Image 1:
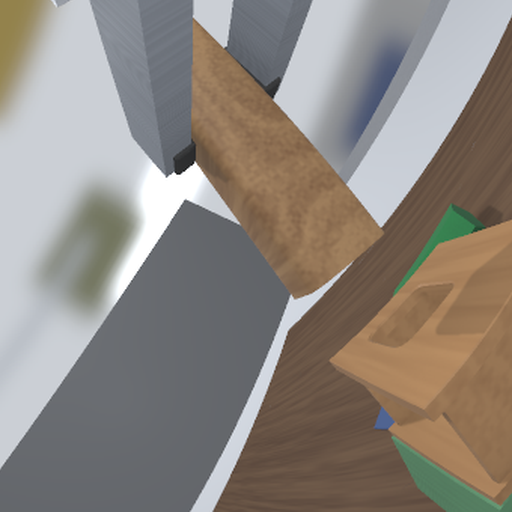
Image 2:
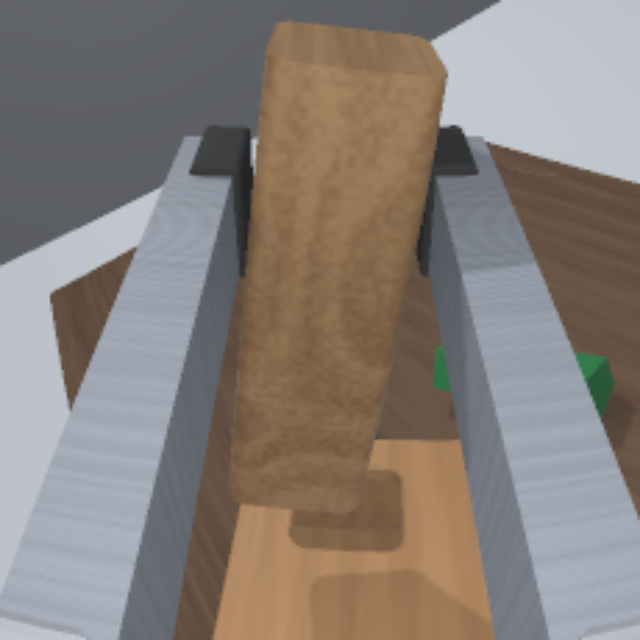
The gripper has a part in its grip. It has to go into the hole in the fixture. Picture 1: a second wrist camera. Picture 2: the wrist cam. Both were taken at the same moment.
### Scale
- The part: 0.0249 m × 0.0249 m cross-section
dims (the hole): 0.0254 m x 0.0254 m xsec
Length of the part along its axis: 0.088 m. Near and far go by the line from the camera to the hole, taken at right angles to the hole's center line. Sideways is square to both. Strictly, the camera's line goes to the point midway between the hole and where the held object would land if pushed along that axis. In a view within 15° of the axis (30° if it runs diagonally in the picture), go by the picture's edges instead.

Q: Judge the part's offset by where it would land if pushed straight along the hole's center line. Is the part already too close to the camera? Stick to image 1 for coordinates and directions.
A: Yes
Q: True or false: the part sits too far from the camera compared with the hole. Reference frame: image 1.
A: False
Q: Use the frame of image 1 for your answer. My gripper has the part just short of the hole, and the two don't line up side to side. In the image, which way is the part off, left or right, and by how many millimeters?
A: Left, 8 mm
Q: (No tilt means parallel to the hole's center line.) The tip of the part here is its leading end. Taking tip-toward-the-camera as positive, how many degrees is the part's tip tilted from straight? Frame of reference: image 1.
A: 6 degrees
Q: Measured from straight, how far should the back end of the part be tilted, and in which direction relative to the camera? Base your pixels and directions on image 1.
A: 6°, toward the camera
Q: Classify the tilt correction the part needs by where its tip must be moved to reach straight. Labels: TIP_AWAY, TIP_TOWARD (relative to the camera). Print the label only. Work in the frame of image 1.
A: TIP_AWAY
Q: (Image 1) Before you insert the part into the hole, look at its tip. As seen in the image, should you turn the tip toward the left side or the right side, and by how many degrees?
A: The right side, 3 degrees
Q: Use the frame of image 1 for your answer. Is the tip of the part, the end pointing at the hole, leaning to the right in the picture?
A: No
